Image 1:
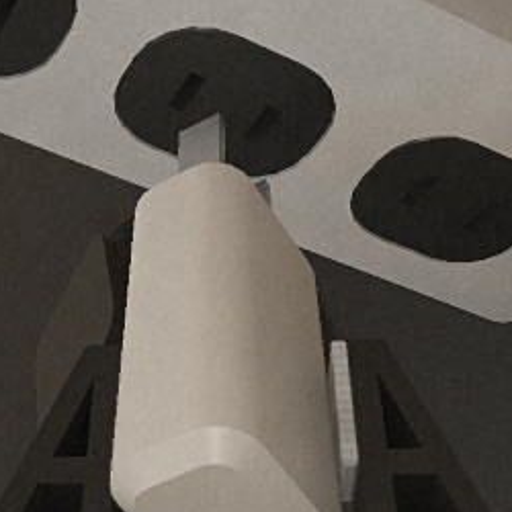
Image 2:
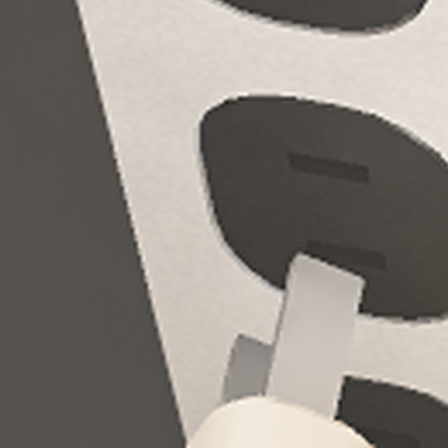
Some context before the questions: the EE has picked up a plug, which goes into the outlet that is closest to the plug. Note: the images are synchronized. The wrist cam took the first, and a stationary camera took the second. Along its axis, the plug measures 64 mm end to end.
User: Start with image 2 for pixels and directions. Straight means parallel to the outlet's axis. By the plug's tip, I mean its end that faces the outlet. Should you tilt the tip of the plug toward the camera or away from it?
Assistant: toward
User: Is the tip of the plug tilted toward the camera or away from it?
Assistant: away
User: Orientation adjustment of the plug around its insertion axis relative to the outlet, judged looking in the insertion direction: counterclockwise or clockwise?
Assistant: counterclockwise
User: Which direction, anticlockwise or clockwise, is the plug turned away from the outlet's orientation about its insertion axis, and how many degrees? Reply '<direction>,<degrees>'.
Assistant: clockwise,30
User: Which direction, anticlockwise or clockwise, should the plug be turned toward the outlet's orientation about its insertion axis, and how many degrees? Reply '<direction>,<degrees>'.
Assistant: anticlockwise,30
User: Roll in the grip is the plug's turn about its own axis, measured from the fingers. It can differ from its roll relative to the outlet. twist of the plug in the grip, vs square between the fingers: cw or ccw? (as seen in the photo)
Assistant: ccw
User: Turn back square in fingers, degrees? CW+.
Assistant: +29°
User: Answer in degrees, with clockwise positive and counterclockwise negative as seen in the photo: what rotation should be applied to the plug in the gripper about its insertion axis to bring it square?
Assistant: +29°
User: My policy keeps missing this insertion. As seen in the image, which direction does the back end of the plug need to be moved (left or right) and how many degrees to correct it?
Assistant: Left, 8 degrees
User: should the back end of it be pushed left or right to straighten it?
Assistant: left
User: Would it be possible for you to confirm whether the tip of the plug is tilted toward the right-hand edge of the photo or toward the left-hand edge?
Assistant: It is tilted toward the left-hand edge.
